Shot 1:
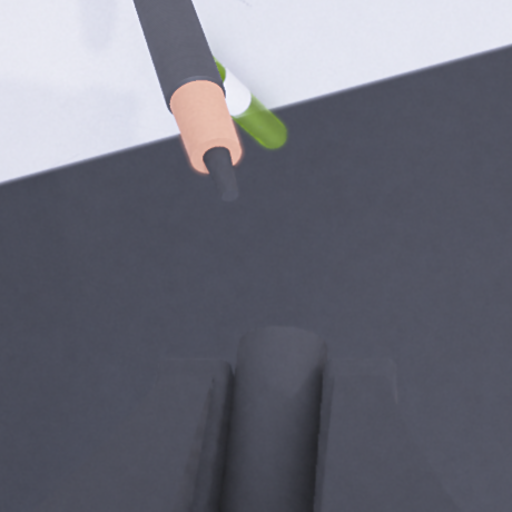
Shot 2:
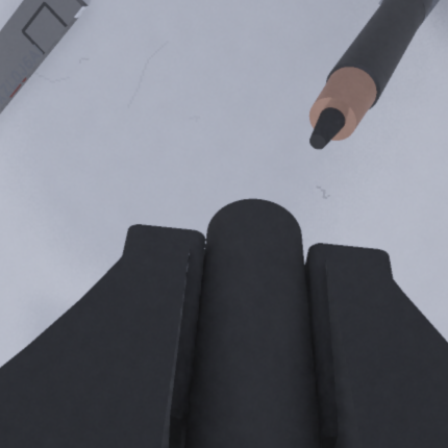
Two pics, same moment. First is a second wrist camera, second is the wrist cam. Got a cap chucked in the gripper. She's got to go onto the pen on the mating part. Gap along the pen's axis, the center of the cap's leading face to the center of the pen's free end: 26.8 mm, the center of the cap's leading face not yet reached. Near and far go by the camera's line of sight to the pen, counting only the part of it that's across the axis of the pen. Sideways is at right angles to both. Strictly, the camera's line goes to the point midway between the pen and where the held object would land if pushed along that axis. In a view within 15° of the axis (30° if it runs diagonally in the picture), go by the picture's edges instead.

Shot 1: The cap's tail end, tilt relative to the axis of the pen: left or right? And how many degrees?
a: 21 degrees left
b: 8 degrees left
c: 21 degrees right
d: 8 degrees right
a
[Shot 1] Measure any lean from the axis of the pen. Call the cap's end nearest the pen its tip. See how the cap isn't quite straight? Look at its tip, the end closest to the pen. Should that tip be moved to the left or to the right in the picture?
Left
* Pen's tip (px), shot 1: [230, 195]
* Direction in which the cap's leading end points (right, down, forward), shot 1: [0.00, -0.83, 0.55]
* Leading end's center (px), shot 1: [283, 345]
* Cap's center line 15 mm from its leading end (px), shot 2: [253, 324]
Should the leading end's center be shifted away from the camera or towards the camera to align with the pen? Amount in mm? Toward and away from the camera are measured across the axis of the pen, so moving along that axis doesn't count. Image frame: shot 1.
0 mm
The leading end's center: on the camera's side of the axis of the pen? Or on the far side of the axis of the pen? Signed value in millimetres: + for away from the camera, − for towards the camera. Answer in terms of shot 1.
0
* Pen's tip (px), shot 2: [317, 142]
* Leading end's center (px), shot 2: [254, 236]
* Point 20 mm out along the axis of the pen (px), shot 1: [267, 303]
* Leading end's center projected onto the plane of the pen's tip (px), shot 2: [316, 140]
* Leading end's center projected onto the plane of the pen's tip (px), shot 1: [231, 197]
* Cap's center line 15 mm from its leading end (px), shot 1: [274, 453]
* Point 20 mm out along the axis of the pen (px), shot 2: [273, 210]
